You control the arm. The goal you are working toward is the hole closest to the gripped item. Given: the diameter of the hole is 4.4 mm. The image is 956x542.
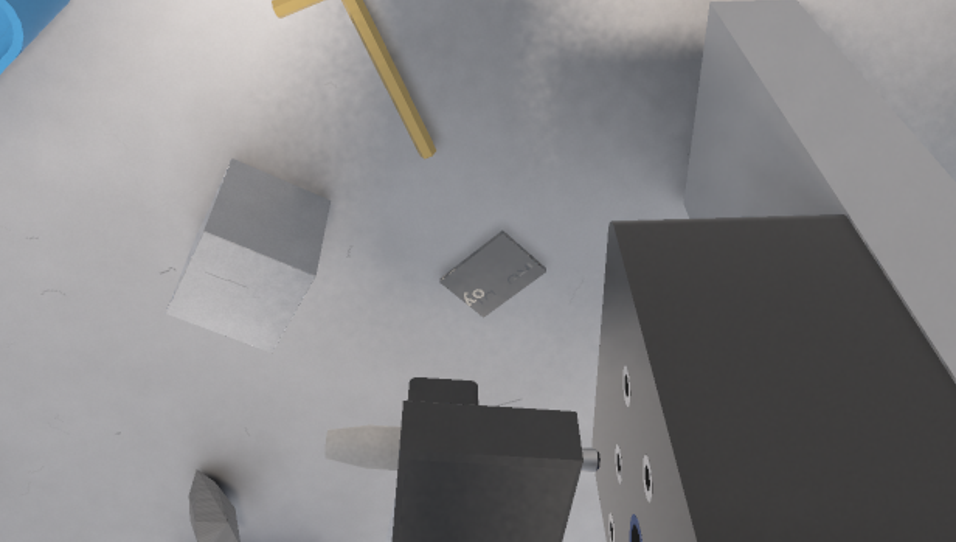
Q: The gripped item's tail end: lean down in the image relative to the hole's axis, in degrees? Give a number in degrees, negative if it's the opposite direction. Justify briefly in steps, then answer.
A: Tip at [598, 460]
30 mm back along its center line: [424, 450]
If it were straight, that would be at [424, 465]
The difference has a component of 15.0 px up in the image
At about 6.03 px/mm, that's 15.0 / 6.03 = 2.5 mm
Its tail end leans asin(2.5 / 30) = 5° that way, so its tip points down in the image
Answer: -5

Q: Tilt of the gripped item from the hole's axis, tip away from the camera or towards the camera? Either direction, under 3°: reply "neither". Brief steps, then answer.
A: If it were straight, the gripped item would be seen about 83° from end-on
It's seen about 78° from end-on
Its tail end leans 83 - 78 = 5° towards the camera, so its tip points away from the camera
Answer: Away
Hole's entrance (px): [647, 478]
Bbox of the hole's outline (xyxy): [645, 464, 650, 491]
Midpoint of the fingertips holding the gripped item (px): [438, 427]
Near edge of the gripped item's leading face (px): [600, 460]
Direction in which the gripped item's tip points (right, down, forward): [1.00, 0.07, 0.05]
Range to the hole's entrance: 16.4 cm
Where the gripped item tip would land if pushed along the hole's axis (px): [644, 459]
